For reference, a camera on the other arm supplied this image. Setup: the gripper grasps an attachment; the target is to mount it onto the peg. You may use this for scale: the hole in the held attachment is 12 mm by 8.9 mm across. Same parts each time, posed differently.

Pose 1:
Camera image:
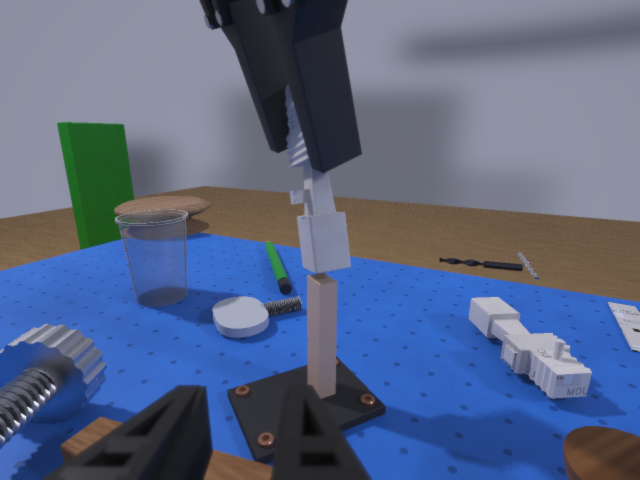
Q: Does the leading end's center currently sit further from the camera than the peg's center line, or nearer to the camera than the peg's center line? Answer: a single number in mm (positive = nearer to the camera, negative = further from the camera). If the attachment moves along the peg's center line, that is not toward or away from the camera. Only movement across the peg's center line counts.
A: -1
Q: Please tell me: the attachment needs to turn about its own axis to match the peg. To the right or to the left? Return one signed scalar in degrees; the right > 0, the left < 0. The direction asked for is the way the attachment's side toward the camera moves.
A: +8
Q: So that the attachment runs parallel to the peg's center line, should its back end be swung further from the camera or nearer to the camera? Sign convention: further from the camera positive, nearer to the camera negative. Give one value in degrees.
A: -10
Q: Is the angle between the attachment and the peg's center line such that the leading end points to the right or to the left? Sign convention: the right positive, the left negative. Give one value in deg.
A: +7
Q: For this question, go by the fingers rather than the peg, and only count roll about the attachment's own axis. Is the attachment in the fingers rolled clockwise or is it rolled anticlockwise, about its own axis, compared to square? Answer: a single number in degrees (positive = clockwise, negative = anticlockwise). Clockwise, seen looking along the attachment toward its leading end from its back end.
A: +11
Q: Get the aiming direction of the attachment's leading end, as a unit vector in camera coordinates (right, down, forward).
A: [0.12, 0.99, 0.11]

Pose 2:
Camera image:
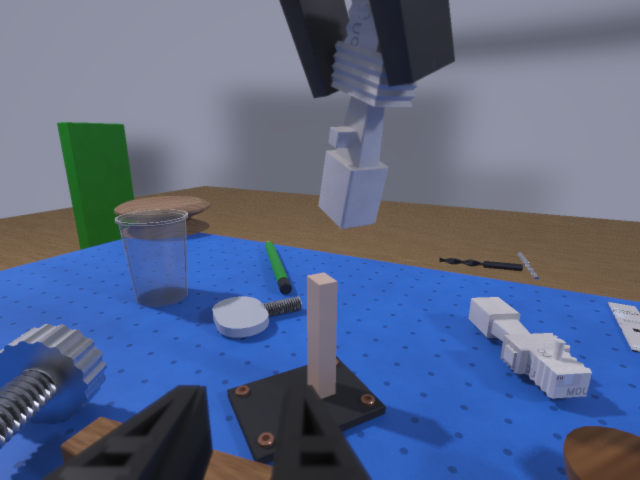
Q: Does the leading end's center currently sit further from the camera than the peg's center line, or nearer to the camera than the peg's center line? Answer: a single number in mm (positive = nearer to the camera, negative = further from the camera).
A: +5
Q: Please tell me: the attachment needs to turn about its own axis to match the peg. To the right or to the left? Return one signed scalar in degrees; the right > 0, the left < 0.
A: -1
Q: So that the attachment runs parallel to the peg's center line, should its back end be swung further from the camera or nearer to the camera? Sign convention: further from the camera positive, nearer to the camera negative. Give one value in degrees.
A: +17
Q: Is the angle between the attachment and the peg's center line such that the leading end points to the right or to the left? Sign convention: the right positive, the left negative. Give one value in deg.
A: -8
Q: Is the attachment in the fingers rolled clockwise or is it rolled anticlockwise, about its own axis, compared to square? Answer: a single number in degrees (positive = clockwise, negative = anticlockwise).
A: +5
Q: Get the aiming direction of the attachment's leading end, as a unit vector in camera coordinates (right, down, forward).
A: [-0.13, 0.83, 0.54]

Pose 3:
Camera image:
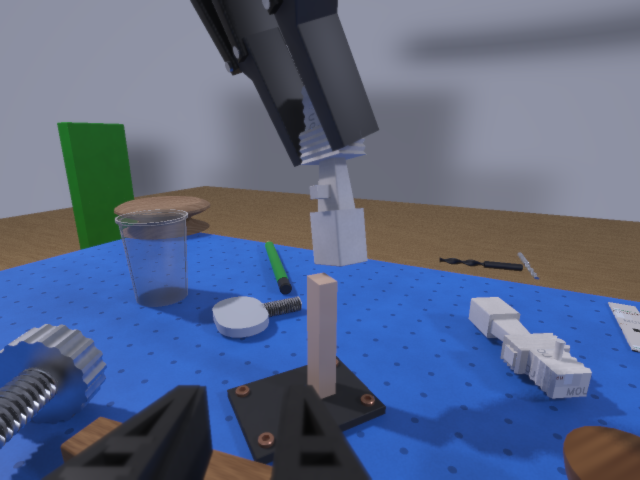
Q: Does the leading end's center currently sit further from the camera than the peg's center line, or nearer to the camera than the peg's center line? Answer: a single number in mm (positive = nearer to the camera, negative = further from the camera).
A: -5
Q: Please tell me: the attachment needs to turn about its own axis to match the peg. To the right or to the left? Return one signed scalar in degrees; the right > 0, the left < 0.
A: -9
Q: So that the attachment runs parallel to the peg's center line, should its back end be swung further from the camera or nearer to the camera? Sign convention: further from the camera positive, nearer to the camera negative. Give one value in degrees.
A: -12
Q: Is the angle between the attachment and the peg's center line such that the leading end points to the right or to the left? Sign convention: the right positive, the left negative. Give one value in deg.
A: +5
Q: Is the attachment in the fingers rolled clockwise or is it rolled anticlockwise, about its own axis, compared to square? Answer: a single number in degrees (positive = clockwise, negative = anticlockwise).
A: -9
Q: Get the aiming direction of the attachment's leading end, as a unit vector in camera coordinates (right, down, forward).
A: [0.08, 0.99, 0.07]

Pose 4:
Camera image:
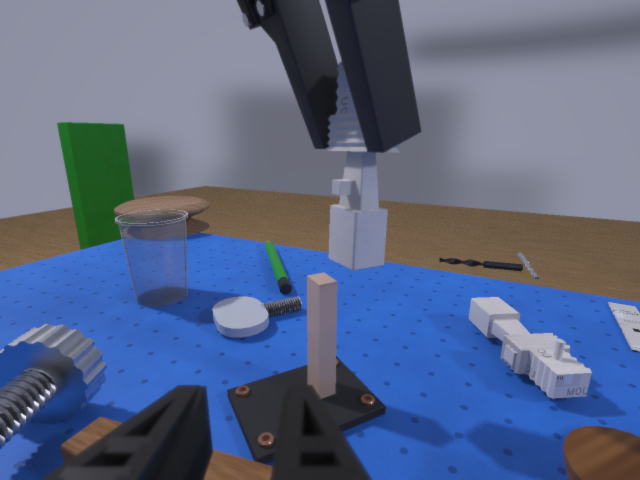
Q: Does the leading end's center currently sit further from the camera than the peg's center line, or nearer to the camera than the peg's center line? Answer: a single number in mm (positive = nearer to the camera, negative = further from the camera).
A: +1
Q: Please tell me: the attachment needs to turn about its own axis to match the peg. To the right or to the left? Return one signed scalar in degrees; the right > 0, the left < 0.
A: -2
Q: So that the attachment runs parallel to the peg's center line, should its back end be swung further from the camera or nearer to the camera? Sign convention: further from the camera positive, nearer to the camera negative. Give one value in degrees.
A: -2
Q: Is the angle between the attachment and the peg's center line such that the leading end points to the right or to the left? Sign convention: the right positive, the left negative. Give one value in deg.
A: -1
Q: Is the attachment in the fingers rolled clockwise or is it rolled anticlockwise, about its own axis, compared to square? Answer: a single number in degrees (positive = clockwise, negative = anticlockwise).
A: 0
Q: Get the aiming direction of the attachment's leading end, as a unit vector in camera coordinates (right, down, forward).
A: [-0.03, 0.97, 0.24]

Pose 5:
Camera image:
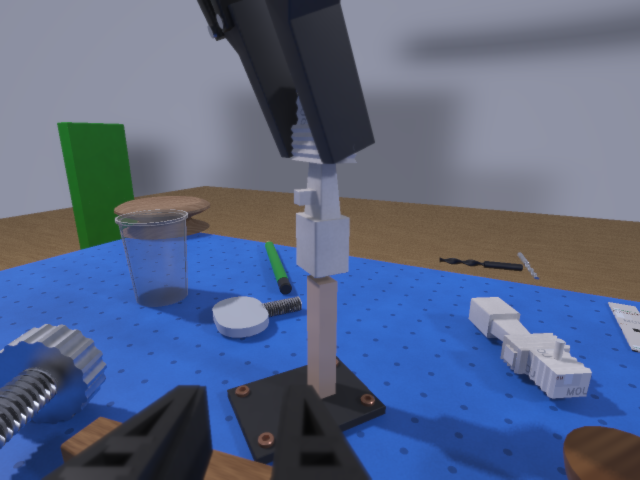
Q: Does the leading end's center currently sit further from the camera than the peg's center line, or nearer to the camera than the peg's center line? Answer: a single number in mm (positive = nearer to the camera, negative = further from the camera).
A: 0
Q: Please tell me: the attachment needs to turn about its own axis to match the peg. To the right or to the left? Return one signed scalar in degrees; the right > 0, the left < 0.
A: 0
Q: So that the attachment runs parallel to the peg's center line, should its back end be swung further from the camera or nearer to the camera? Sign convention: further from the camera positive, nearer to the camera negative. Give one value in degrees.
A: 0
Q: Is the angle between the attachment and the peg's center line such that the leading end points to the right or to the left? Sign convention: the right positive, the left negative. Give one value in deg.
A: 0
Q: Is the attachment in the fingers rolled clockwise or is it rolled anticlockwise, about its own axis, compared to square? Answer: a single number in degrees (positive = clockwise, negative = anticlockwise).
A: 0
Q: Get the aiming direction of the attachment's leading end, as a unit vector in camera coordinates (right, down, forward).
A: [0.00, 0.96, 0.27]

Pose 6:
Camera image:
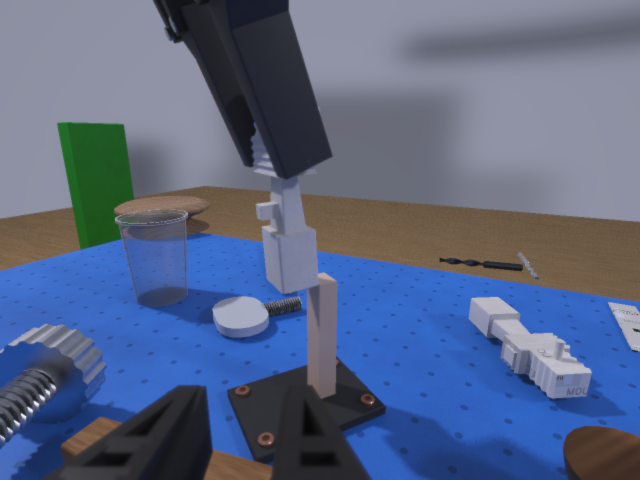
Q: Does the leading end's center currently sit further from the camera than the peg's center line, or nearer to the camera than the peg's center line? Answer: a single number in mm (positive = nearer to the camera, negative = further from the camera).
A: +6
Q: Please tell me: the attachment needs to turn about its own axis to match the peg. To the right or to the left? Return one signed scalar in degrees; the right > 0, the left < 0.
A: 0
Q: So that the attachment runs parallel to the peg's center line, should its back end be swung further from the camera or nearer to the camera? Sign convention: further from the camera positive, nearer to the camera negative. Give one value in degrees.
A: +1
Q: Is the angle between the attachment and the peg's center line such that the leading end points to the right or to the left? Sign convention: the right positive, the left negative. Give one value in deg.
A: +3
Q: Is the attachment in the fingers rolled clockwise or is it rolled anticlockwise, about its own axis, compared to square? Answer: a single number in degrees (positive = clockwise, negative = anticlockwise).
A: 0
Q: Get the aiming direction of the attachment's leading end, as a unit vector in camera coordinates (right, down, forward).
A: [0.05, 0.96, 0.29]

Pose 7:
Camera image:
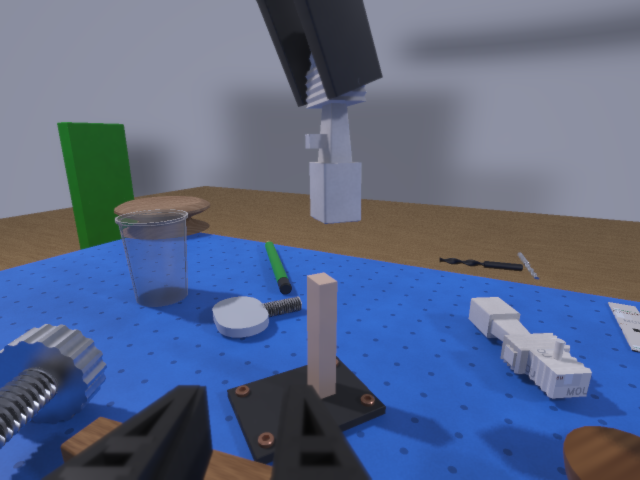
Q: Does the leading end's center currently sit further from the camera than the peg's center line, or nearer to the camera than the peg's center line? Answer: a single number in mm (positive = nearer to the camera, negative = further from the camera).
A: -3
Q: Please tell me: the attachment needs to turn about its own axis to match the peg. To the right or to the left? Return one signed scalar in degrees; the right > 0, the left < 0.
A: +9
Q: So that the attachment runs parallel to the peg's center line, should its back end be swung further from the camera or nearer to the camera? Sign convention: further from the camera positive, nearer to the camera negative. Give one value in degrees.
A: -2
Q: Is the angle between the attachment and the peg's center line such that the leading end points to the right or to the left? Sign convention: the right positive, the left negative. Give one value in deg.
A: +1
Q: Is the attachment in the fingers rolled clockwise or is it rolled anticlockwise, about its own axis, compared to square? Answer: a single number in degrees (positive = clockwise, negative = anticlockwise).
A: 0
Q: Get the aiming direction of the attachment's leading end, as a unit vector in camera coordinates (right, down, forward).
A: [0.01, 0.97, 0.24]
